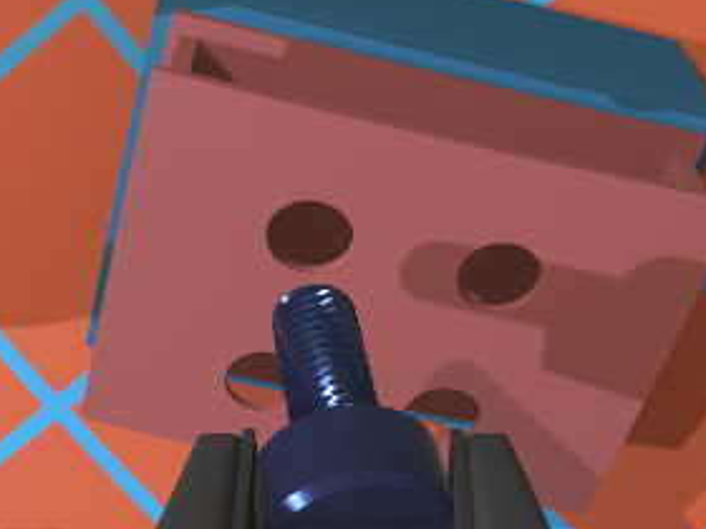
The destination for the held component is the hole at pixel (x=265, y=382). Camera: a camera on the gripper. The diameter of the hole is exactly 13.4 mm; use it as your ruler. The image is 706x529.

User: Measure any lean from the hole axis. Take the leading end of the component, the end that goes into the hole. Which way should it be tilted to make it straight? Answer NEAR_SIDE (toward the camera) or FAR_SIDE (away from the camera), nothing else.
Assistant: FAR_SIDE
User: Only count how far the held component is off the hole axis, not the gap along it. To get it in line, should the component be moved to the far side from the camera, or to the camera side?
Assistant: To the far side from the camera, 28.5 mm.
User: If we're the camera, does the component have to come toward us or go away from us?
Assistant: away from us
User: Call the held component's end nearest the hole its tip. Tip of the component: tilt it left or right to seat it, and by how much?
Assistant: Right by 9°
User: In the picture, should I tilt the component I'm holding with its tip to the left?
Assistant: No
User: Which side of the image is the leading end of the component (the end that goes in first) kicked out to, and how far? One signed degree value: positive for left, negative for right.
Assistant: 9°
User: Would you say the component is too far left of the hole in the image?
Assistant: No
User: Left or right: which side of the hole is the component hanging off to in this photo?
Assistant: right
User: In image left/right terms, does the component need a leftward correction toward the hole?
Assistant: Yes
